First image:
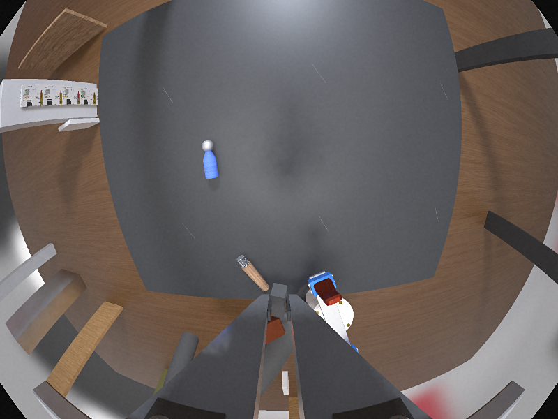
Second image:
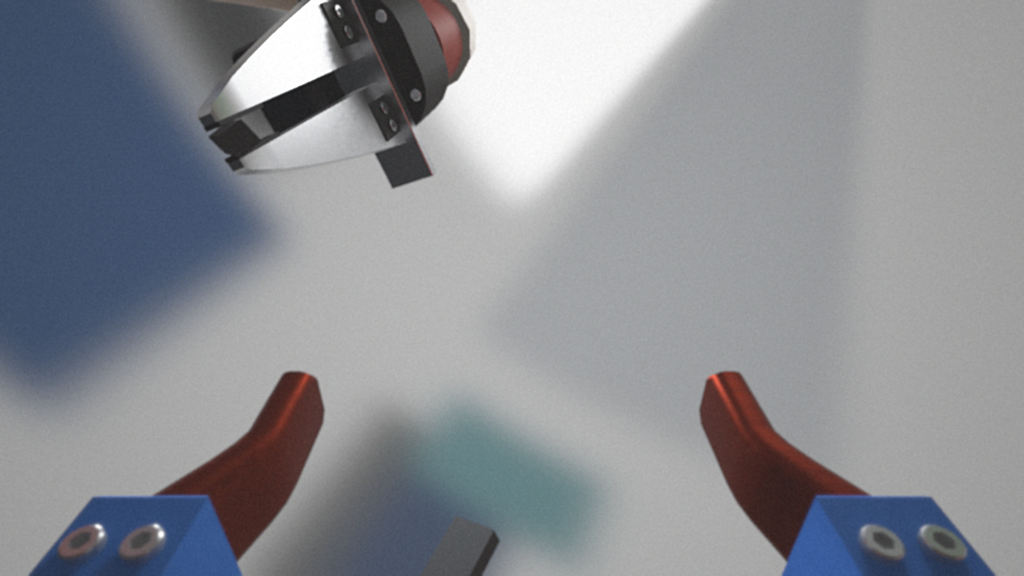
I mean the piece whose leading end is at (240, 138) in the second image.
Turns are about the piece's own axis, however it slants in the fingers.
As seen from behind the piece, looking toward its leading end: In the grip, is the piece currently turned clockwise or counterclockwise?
clockwise
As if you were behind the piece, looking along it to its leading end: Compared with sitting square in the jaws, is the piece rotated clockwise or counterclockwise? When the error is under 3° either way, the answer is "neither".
clockwise
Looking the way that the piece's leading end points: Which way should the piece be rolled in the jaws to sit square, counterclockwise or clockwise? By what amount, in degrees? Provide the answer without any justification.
counterclockwise, 14°
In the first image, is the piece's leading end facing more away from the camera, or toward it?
away
